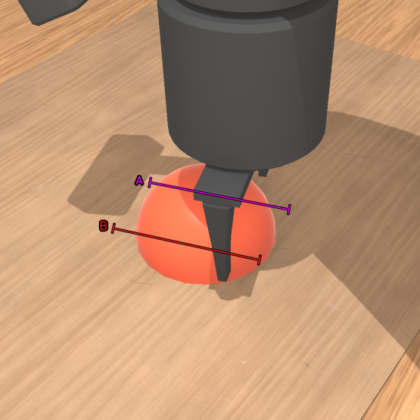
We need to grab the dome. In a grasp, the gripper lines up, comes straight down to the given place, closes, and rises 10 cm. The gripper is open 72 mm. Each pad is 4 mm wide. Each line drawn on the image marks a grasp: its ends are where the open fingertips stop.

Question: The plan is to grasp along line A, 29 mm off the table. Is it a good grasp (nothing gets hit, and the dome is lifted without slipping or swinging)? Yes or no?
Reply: No
